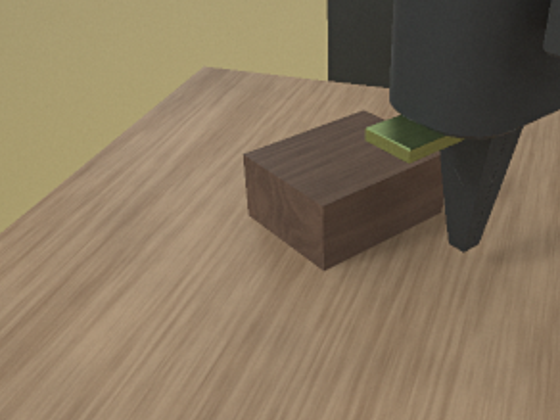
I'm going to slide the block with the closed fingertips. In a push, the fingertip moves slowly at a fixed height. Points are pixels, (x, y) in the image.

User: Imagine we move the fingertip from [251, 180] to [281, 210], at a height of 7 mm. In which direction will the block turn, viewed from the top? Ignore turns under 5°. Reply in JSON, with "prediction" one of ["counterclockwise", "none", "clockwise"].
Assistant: {"prediction": "counterclockwise"}
